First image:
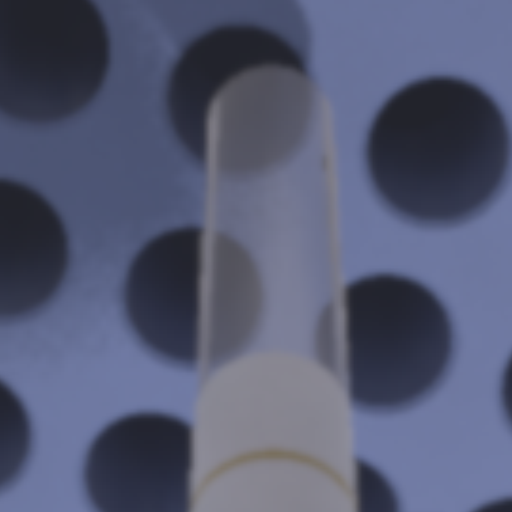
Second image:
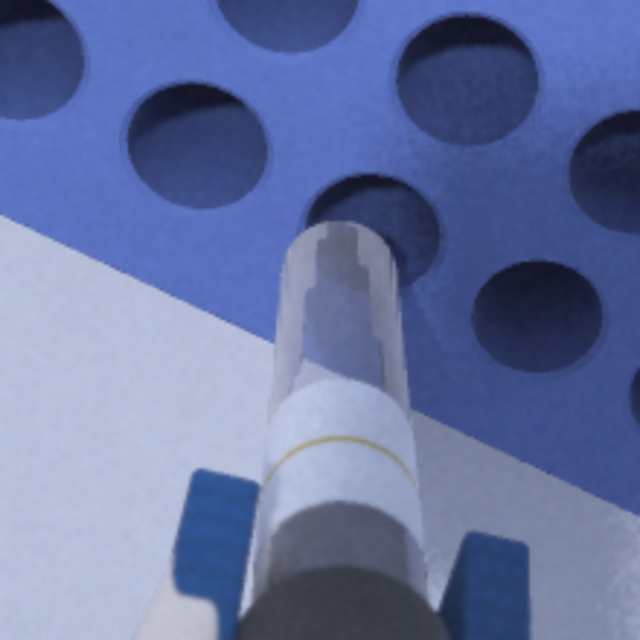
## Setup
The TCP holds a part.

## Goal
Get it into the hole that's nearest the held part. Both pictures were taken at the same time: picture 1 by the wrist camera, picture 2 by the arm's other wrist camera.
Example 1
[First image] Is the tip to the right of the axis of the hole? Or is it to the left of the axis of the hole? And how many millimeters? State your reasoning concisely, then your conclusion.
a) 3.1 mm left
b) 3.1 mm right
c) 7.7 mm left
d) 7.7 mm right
Tip at (271, 120), hole at (239, 100)
Gap along the axis ≈ 9.3 mm
Pushed straight in, it lands at (270, 101)
Its miss has a component of 30.6 px to the right
Scale that way ≈ 9.78 px/mm
Offset = 30.6 / 9.78 = 3.1 mm
So: b
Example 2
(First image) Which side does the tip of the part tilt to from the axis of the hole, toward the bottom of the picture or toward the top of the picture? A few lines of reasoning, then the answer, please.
Tip at (271, 120)
50 mm back along its center line: (272, 409)
If it were straight, that would be at (276, 258)
The difference has a component of 157.3 px toward the bottom of the picture
At about 12.5 px/mm, that's 157.3 / 12.5 = 12.6 mm
Its rear end leans asin(12.6 / 50) = 15° that way, so its tip points toward the top of the picture
So: up
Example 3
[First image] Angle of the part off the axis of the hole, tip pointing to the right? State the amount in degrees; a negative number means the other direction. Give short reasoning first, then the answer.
Tip at (271, 120)
50 mm back along its center line: (272, 409)
If it were straight, that would be at (276, 258)
The difference has a component of 2.2 px to the left
At about 12.92 px/mm, that's 2.2 / 12.92 = 0.2 mm
Its rear end leans asin(0.2 / 50) = 0° that way
So: 0
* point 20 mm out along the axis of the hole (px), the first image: (238, 143)
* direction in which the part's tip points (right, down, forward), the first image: [0.00, -0.66, 0.75]
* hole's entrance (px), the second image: (372, 238)
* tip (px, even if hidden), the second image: (339, 274)
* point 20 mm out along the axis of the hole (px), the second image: (362, 335)
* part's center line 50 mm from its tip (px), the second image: (339, 444)
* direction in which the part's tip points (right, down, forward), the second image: [-0.09, -0.37, 0.92]
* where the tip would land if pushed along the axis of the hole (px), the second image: (344, 230)
